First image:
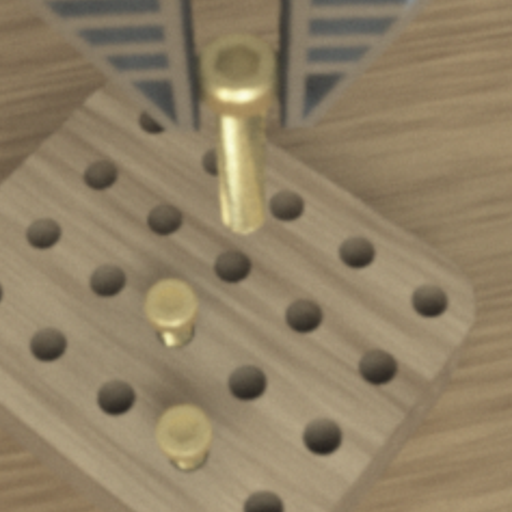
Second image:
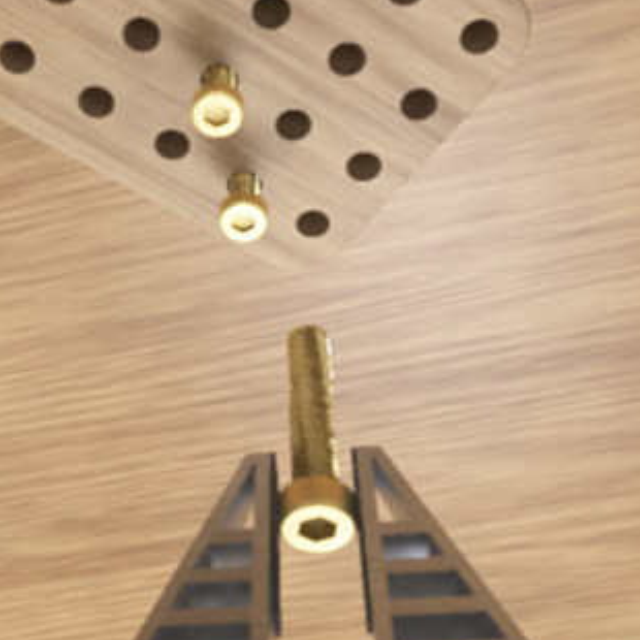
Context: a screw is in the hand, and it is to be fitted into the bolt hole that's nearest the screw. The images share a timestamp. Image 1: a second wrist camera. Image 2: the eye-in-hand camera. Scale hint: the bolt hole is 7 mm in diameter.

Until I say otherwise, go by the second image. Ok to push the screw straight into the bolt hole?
Yes. It's lined up and straight, so push it straight in.
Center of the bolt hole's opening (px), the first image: (247, 382)
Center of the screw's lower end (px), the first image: (243, 214)
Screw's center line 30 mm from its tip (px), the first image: (238, 76)
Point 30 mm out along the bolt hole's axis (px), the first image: (244, 310)
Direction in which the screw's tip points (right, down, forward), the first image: [0.03, 0.48, 0.88]
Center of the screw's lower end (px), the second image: (307, 338)
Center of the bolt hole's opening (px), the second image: (293, 125)
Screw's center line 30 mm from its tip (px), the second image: (316, 511)
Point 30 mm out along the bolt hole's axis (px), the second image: (298, 218)
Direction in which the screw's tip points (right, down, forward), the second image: [0.03, -0.58, 0.82]
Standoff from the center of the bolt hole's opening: 59.3 mm
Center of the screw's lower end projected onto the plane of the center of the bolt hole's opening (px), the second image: (296, 124)
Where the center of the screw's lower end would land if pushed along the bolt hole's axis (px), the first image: (250, 382)
